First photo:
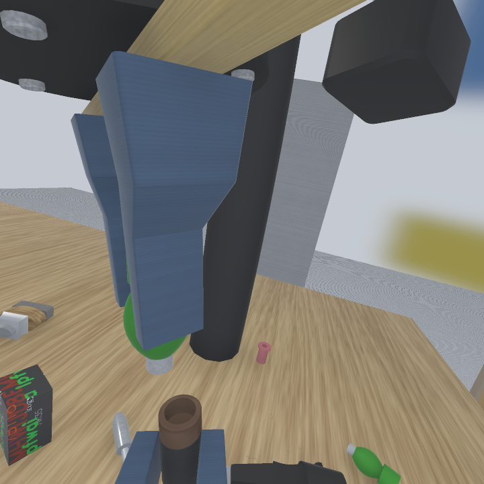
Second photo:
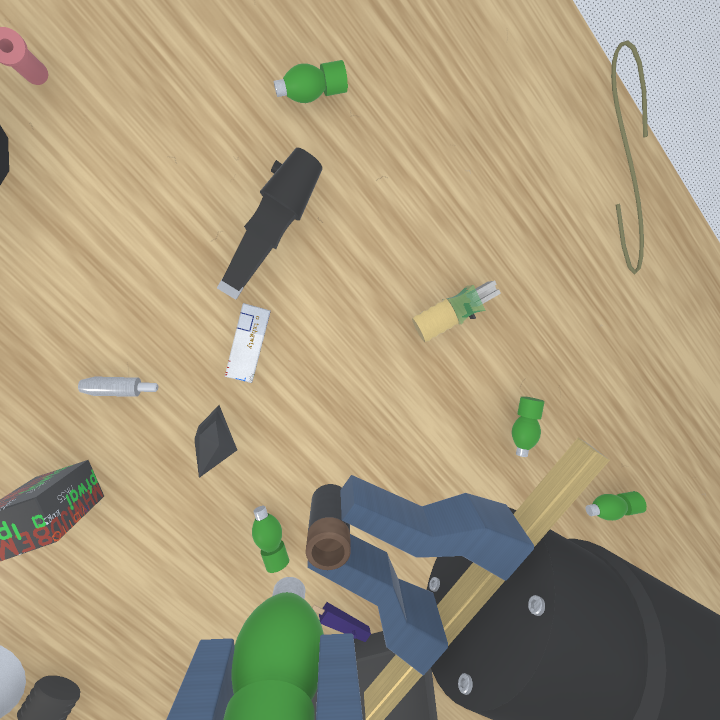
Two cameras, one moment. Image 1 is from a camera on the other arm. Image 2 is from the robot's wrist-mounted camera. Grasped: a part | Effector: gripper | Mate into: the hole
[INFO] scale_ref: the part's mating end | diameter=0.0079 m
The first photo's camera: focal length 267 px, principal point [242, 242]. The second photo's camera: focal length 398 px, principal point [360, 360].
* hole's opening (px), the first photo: [180, 410]
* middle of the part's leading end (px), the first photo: [160, 366]
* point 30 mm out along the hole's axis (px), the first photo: [177, 317]
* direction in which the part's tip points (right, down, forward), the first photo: [-0.06, 0.97, 0.24]
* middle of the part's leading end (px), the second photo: [289, 589]
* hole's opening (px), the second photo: [328, 552]
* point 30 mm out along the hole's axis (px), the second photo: [323, 661]
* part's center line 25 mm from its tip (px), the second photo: [273, 694]
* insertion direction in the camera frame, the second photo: [-0.05, -0.25, 0.97]
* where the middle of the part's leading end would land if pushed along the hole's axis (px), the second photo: [294, 560]
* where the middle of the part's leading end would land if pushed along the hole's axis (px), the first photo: [161, 392]
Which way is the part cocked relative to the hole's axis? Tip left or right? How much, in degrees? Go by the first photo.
left, 2°
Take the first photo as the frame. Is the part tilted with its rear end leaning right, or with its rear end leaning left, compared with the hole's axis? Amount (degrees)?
right, 2°
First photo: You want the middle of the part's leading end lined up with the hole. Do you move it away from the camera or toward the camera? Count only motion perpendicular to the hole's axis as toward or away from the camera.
toward
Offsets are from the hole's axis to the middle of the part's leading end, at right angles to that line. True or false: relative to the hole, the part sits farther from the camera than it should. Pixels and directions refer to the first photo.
True
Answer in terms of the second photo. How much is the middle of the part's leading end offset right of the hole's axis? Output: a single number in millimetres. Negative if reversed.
-9
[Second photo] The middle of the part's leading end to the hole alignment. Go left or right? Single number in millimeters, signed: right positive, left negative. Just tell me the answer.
9
